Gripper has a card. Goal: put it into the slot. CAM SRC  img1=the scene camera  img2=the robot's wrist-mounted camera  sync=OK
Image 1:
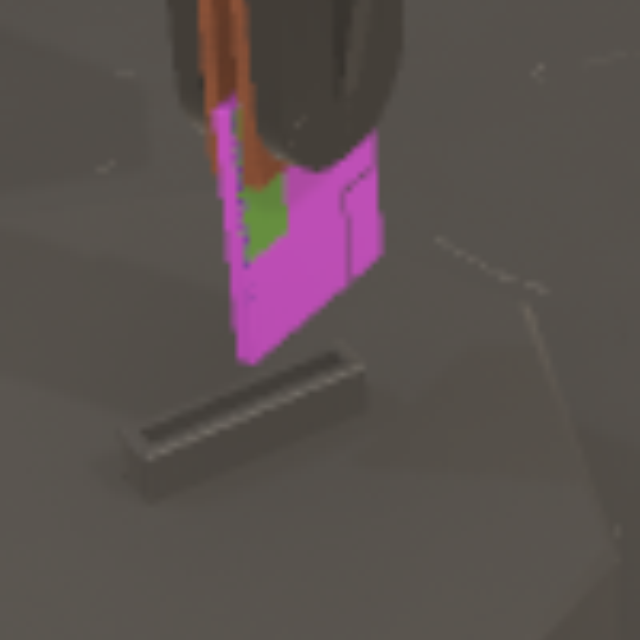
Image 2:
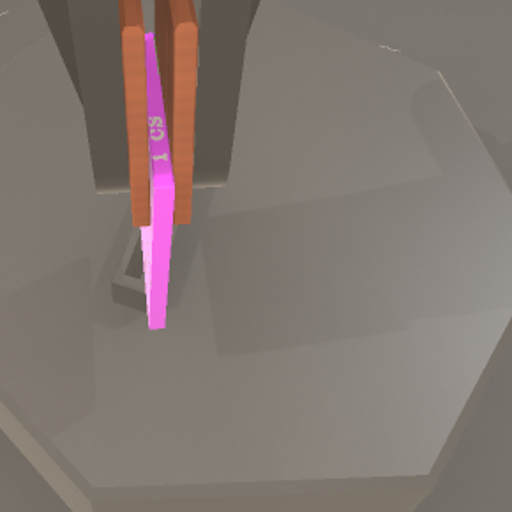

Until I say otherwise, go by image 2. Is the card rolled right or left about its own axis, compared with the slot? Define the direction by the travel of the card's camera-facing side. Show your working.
Across its leading end, its midline runs from (142, 250) to (156, 249)
Matched to the slot, that would run from (142, 247) to (156, 252)
So it's rolled about 22° right
=> right
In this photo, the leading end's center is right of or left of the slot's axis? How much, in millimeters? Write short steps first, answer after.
Leading end at (149, 249), slot at (156, 213)
Gap along the axis ≈ 6.2 mm
Pushed straight in, it lands at (150, 271)
Its miss has a component of 7.5 px left
Scale that way ≈ 6.27 px/mm
Offset = 7.5 / 6.27 = 1.2 mm
=> left, 1.2 mm
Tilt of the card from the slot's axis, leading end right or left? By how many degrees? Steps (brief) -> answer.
Leading end at (149, 249)
30 mm back along its center line: (153, 112)
If it were straight, that would be at (144, 109)
The difference has a component of 9.4 px right
At about 8.65 px/mm, that's 9.4 / 8.65 = 1.1 mm
Its upper end leans asin(1.1 / 30) = 2° that way, so its leading end points left
=> left, 2°
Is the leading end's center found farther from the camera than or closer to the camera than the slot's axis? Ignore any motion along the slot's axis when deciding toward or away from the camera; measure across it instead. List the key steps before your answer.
Image 2: leading end at (149, 249), slot at (156, 213)
Image 1: leading end at (311, 307), slot at (243, 396)
Let g be the gap along the axis, d the offset away from image 2's camera, and s the offset to the right in image 2
s ≈ -1.2 mm
In image 2 it looks -5.3 mm out along the axis: 0.57 g + 0.82 d + 0.01 s = -5.3
In image 1 it looks 9.2 mm out along the axis: 0.78 g - 0.46 d + 0.43 s = 9.2
Solving: g = 6.1 mm, d = -10.7 mm
=> closer
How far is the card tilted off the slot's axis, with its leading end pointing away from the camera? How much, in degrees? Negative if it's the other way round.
1
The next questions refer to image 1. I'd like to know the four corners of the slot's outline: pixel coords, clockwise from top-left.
(139, 431), (332, 350), (344, 362), (151, 444)
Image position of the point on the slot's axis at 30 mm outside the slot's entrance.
(226, 172)
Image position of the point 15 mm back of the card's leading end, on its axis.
(302, 193)
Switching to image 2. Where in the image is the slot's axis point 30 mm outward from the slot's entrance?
(153, 83)
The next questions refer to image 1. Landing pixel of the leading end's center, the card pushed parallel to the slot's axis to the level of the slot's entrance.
(314, 351)
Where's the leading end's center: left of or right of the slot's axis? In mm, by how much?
right, 8.1 mm
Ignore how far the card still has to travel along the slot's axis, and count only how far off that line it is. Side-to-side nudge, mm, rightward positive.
-8.1 mm
